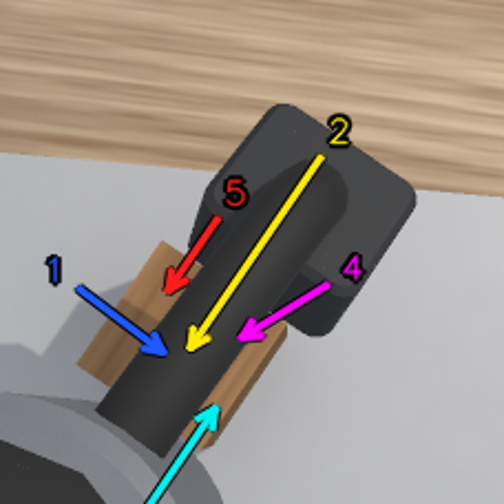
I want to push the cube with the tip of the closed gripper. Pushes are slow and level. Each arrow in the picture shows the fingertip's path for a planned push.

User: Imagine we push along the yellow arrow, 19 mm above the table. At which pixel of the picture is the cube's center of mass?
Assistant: (188, 349)

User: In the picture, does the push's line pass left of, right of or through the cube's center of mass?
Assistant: Through it

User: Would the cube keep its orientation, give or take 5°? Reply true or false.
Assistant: true
